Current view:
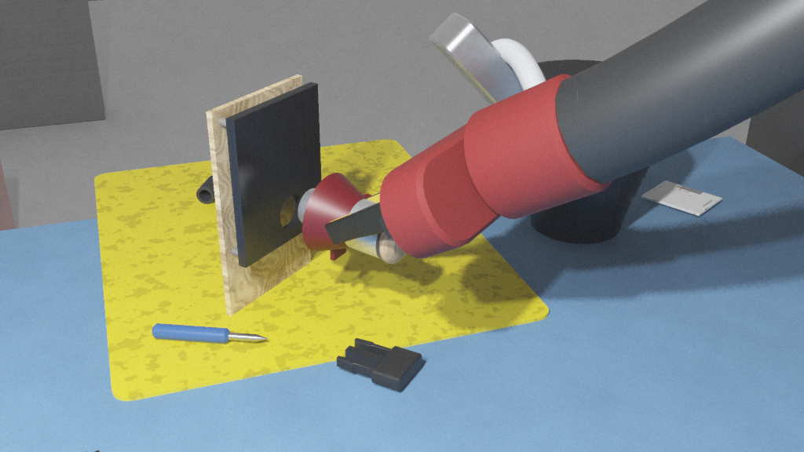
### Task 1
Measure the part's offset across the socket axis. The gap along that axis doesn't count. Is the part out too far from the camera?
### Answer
No
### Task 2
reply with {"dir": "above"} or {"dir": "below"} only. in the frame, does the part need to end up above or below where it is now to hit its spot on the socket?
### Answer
{"dir": "below"}
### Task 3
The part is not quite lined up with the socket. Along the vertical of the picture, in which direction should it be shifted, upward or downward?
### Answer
Downward
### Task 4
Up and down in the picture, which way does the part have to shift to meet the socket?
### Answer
Down
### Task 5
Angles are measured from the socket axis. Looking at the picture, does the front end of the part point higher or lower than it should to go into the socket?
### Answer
higher
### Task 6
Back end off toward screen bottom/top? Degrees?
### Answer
Toward screen bottom, 3°
